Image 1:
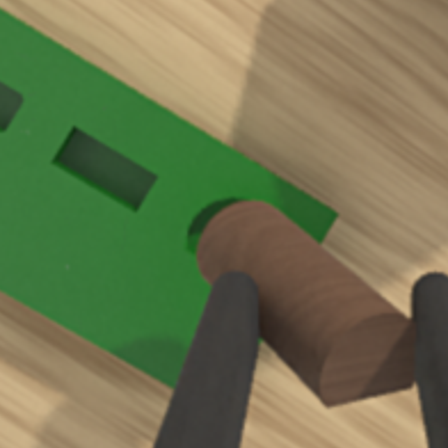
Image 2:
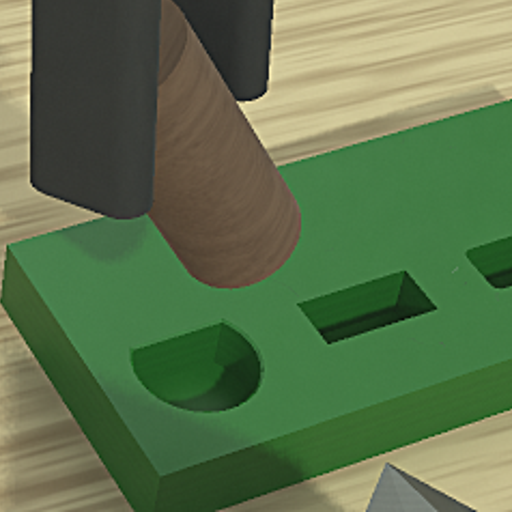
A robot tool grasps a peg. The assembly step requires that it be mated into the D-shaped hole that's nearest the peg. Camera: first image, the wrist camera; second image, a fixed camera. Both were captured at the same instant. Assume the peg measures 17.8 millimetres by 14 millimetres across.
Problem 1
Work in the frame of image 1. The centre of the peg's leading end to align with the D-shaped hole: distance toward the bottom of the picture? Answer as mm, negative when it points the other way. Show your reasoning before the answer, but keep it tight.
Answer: Leading end at (243, 247), D-shaped hole at (232, 244)
Gap along the axis ≈ 30.0 mm
Pushed straight in, it lands at (242, 230)
Its miss has a component of 14.8 px toward the top of the picture
Scale that way ≈ 4.89 px/mm
Offset = 14.8 / 4.89 = 3.0 mm
So: 3.0
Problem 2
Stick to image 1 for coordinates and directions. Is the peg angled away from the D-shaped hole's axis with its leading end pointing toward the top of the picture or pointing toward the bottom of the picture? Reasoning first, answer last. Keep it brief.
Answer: Leading end at (243, 247)
30 mm back along its center line: (325, 323)
If it were straight, that would be at (245, 270)
The difference has a component of 58.5 px toward the bottom of the picture
At about 6.51 px/mm, that's 58.5 / 6.51 = 9.0 mm
Its rear end leans asin(9.0 / 30) = 17° that way, so its leading end points toward the top of the picture
So: up
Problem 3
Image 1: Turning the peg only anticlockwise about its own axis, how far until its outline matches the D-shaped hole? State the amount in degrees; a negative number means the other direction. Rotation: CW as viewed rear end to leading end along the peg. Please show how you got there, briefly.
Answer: Across its leading end, its midline runs from (197, 253) to (288, 241)
Matched to the D-shaped hole, that would run from (205, 228) to (279, 265)
So it's rolled about 32° anticlockwise
So: -32
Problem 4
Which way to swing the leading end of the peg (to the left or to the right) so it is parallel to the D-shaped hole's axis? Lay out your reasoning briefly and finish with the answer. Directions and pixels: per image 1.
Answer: Leading end at (243, 247)
30 mm back along its center line: (325, 323)
If it were straight, that would be at (245, 270)
The difference has a component of 81.1 px to the right
At about 6.57 px/mm, that's 81.1 / 6.57 = 12.3 mm
Its rear end leans asin(12.3 / 30) = 24° that way, so its leading end points to the left
So: right
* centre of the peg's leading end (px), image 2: (238, 231)
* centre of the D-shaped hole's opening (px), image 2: (196, 360)
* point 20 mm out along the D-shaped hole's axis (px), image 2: (216, 264)
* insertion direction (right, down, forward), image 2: [-0.05, 0.78, 0.63]
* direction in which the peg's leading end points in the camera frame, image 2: [0.44, 0.58, 0.69]
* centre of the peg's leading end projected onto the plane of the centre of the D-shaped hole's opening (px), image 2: (208, 378)
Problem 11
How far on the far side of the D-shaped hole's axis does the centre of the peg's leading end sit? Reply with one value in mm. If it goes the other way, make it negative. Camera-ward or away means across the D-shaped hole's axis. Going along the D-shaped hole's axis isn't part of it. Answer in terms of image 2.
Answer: -3.0
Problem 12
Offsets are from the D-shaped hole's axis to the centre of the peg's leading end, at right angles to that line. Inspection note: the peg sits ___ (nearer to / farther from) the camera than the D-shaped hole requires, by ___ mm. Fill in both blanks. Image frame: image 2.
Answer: Nearer to, 3.0 mm
